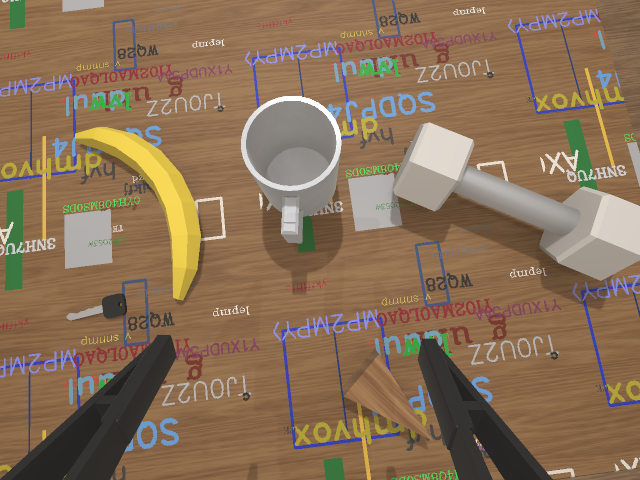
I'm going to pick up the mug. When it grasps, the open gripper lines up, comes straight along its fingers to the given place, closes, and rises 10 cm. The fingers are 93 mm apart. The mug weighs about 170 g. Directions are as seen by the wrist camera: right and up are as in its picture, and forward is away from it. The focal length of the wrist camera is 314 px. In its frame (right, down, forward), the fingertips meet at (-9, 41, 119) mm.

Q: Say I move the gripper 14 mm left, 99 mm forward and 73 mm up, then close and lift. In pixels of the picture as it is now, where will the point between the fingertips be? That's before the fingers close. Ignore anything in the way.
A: (287, 194)

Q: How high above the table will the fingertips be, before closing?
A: 74 mm

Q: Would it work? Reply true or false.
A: false
